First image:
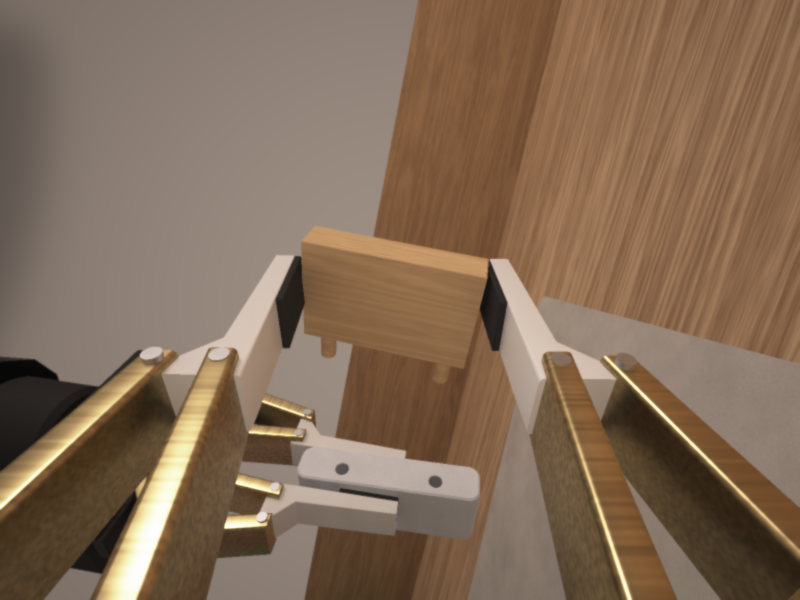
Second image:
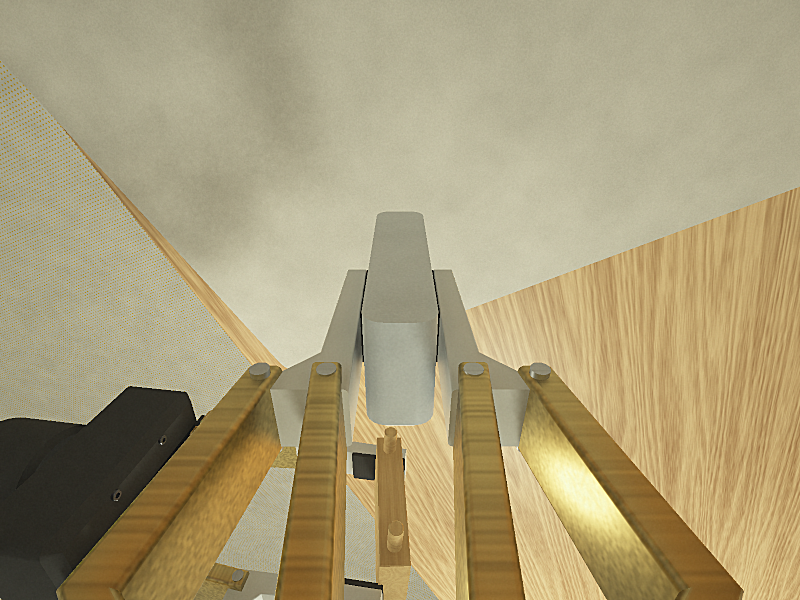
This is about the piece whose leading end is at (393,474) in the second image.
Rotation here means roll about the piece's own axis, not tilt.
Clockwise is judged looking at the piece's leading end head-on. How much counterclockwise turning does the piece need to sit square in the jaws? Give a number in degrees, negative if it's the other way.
-12
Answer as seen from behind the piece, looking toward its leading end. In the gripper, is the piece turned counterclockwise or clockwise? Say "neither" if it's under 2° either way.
clockwise
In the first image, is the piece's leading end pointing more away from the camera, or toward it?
away
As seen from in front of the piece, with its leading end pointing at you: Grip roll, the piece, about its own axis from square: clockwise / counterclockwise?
counterclockwise
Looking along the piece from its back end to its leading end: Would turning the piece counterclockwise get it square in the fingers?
yes
